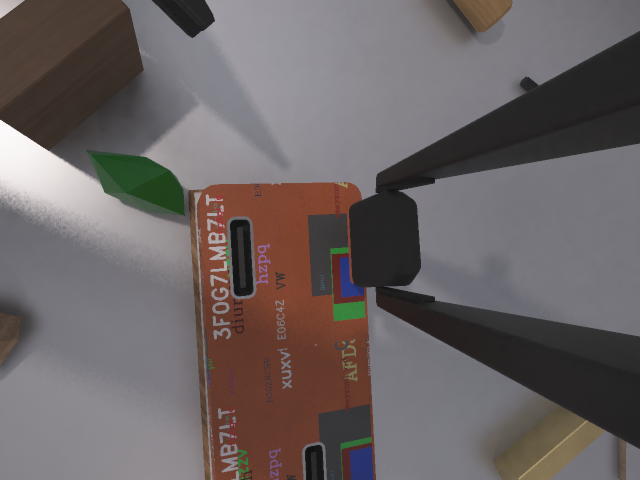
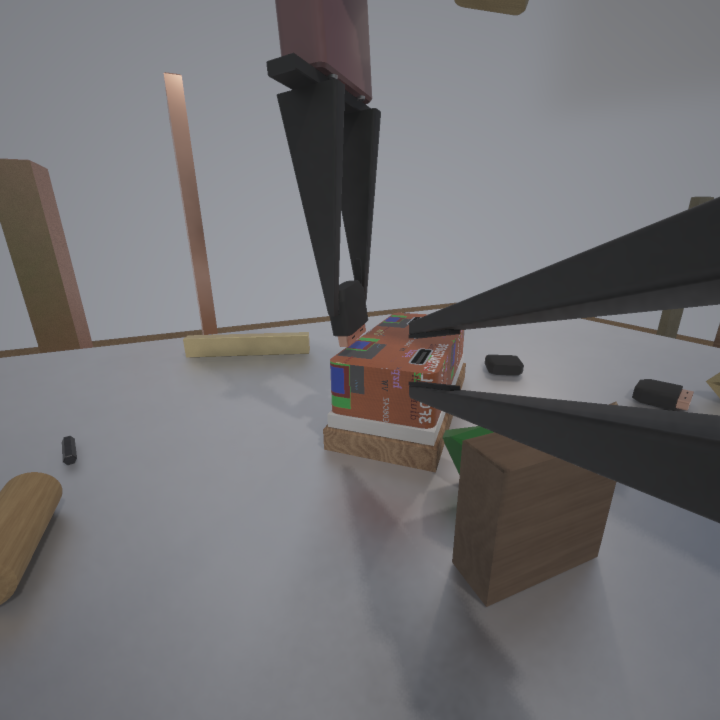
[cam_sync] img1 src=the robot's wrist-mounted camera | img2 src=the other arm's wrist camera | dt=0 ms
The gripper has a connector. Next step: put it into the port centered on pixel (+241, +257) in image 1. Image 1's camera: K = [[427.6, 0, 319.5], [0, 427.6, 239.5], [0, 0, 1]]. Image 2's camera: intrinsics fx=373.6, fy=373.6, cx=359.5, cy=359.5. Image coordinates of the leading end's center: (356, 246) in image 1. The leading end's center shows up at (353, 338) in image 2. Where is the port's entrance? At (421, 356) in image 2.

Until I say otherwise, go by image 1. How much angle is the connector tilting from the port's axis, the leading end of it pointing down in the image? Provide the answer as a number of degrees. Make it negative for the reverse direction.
7
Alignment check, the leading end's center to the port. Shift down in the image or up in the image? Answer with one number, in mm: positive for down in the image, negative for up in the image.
4.2
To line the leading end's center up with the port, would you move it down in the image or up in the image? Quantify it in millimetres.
4.2 mm down
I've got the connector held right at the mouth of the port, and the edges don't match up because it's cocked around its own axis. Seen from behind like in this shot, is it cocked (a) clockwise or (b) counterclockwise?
a
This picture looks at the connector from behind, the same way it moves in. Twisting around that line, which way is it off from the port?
Clockwise.
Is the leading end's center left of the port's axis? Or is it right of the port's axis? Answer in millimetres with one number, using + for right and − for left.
44.6
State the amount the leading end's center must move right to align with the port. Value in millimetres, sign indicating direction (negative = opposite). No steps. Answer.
-44.6
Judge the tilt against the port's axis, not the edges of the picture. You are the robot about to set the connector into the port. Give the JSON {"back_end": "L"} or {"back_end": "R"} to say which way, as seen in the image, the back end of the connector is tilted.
{"back_end": "R"}
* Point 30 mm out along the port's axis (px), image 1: (253, 261)
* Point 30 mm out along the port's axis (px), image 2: (423, 308)
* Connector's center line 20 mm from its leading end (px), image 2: (348, 308)
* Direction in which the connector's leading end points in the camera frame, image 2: [0.15, 0.91, 0.39]
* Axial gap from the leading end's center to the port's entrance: 8.1 mm
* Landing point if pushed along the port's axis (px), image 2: (353, 350)
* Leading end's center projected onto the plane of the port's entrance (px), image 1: (348, 246)
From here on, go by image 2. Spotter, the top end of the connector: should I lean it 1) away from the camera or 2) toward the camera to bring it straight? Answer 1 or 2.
1
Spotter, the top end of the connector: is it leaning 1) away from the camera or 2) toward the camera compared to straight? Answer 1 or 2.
2
